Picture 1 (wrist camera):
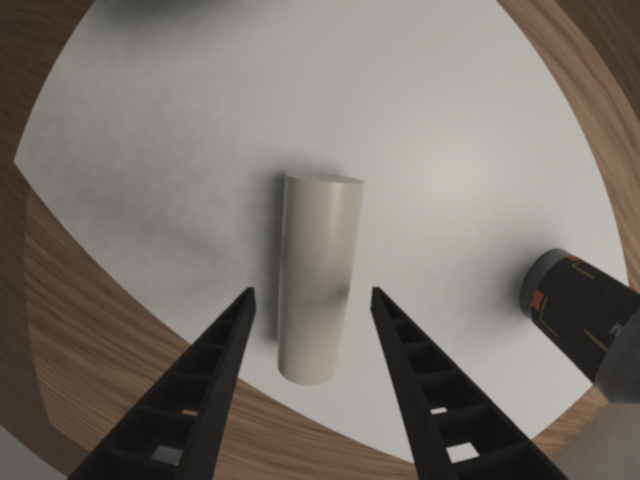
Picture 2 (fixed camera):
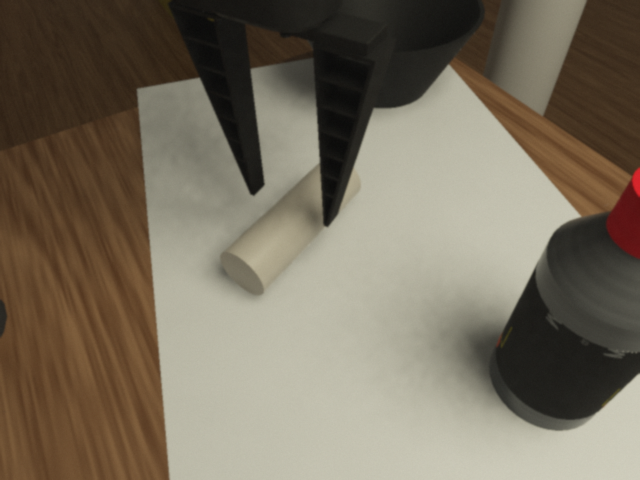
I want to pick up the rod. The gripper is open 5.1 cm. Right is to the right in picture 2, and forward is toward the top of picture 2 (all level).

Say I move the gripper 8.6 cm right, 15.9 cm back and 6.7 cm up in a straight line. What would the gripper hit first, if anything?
Nothing
